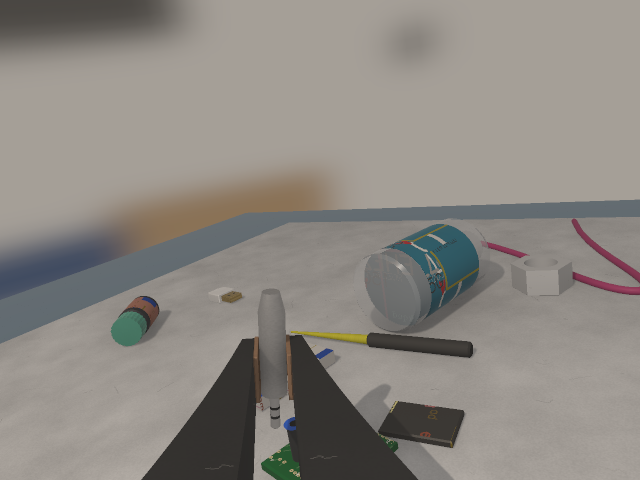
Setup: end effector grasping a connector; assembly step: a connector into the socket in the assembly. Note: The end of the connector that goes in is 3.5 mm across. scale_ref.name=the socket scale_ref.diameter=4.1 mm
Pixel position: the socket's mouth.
[294, 423]

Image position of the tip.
[275, 426]

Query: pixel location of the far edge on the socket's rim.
[293, 420]

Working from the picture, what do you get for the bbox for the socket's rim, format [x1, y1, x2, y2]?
[289, 420, 299, 426]

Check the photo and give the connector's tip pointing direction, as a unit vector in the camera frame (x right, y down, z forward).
[0.01, 0.97, 0.24]

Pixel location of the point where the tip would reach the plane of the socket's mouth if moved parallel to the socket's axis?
[279, 445]

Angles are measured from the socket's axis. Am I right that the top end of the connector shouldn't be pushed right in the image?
Yes

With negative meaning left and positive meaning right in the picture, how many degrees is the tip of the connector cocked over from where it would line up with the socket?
-8°

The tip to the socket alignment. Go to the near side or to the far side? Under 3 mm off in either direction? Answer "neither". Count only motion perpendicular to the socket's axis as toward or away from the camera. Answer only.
Far side

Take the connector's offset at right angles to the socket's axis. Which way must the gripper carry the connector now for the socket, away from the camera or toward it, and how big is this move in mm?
Away from the camera, 11.0 mm.

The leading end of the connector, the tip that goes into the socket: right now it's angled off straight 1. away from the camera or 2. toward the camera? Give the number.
1

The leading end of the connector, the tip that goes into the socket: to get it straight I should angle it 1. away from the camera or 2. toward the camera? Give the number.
2
